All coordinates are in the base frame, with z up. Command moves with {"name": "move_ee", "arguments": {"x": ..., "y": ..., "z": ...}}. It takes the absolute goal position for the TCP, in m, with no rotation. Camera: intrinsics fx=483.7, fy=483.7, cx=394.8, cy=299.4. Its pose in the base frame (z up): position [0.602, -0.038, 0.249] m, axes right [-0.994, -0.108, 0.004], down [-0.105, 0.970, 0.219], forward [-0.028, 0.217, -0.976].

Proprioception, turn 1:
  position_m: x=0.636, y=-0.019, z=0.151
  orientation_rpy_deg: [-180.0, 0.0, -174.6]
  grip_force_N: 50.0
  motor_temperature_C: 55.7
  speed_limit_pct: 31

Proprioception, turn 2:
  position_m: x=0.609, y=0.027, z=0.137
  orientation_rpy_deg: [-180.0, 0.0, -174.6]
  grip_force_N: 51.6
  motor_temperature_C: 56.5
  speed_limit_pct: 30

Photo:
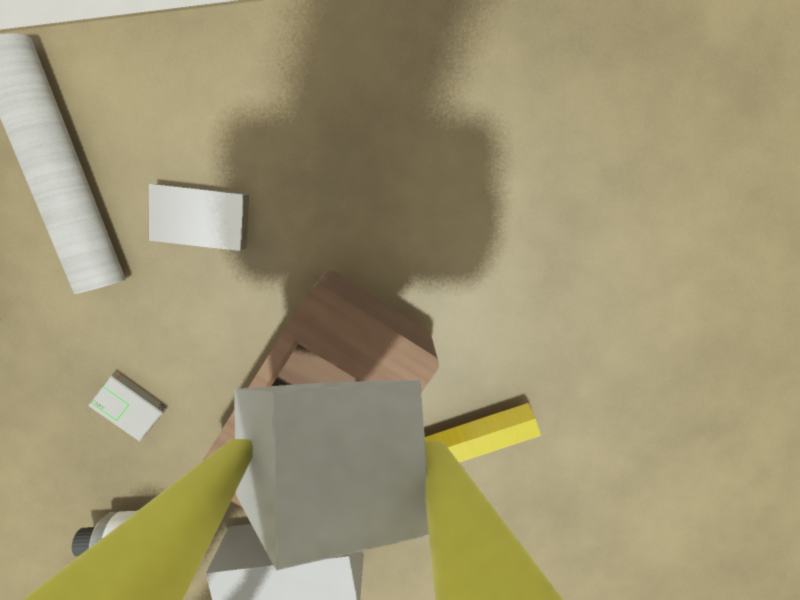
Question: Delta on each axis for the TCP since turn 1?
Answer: x=-0.027, y=0.046, z=-0.014
